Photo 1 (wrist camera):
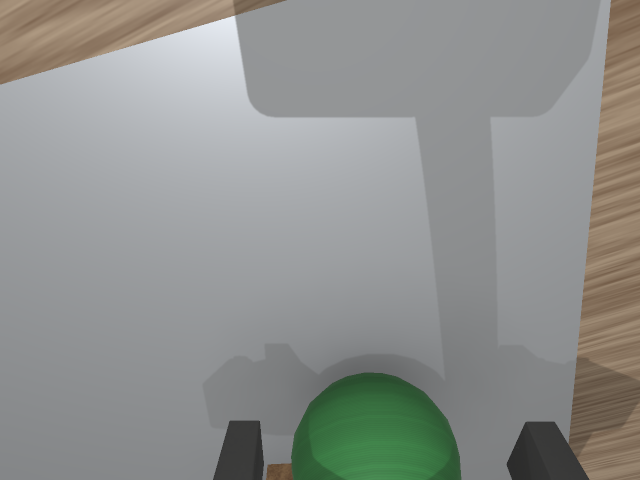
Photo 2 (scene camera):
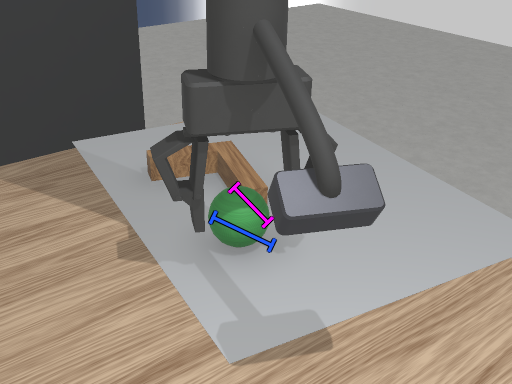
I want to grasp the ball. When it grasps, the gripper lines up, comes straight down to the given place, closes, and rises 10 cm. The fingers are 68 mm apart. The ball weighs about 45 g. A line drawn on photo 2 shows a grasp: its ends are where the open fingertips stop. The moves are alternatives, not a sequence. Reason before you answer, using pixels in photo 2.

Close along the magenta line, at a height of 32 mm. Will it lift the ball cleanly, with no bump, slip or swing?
Open fingertips: (234, 187) and (267, 222)
Way in: clear.
The fingers overlap it by 20 mm from their tips.
Width at the pads: 49 mm
Once gripped, the pads press on it about 15° from head-on.
Weight: about 45 g
Center of mass: (238, 216), 13 mm horizontally from the middle of where it's gripped
The pads can hold that.
Answer: Yes.

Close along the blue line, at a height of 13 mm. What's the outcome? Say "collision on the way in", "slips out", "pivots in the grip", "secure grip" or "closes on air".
Open fingertips: (213, 217) and (271, 245)
Way in: clear.
The fingers overlap it by 39 mm from their tips.
Width at the pads: 52 mm
Once gripped, the pads press on it head-on.
Weight: about 45 g
Center of mass: (238, 216), 0 mm horizontally from the middle of where it's gripped
The pads can hold that.
Answer: secure grip
